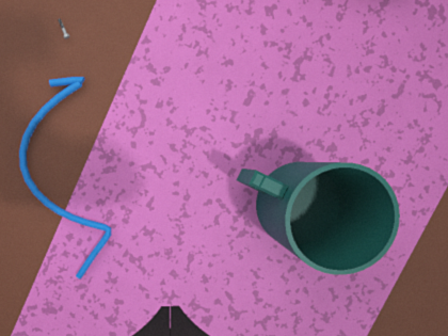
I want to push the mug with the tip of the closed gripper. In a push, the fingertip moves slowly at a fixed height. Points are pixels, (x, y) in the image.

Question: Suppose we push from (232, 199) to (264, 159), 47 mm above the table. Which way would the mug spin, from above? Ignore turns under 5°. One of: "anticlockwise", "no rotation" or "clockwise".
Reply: clockwise

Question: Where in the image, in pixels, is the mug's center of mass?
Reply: (307, 206)

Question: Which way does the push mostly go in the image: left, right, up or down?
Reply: up
